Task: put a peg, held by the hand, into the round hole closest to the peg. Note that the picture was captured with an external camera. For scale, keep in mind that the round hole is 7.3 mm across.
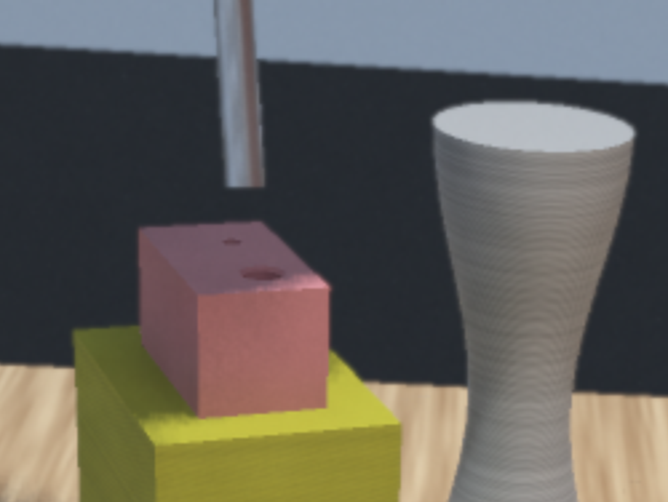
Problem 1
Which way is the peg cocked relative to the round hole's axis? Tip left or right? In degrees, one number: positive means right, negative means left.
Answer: 4
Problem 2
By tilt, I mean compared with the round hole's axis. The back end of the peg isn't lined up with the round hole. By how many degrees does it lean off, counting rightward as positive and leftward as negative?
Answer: -4°
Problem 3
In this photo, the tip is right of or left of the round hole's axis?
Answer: Left
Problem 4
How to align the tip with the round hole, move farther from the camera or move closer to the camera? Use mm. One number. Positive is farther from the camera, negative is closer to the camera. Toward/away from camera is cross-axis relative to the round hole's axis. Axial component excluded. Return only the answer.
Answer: 1.0
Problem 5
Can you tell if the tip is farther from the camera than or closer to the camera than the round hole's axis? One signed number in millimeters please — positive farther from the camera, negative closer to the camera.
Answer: -1.0
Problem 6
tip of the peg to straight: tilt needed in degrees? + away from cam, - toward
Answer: +14°
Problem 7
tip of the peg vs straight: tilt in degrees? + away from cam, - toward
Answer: -14°
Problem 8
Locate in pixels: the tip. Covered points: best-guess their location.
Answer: (245, 186)
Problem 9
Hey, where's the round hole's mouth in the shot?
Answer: (262, 273)
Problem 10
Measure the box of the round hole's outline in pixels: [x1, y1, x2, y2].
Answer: [242, 267, 282, 279]
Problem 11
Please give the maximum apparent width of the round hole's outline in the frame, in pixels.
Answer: 40
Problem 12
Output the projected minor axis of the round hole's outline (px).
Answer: 12
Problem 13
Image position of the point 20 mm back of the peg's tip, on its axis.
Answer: (238, 73)
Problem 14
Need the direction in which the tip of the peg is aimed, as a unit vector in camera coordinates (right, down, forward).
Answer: [0.03, 0.98, 0.21]
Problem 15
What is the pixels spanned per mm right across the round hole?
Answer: 5.5
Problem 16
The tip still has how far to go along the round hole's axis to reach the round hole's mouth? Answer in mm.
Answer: 16.4 mm
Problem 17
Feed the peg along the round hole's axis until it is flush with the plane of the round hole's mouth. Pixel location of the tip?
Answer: (245, 274)
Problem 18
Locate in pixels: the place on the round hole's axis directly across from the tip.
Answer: (262, 185)
